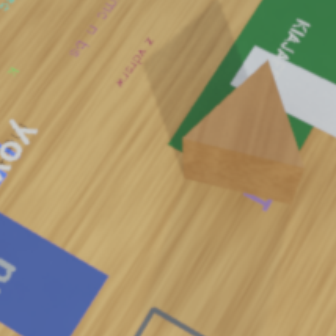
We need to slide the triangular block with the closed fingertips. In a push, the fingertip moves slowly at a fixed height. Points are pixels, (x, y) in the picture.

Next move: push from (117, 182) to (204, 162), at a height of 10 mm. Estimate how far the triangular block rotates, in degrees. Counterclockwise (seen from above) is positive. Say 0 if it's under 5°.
0
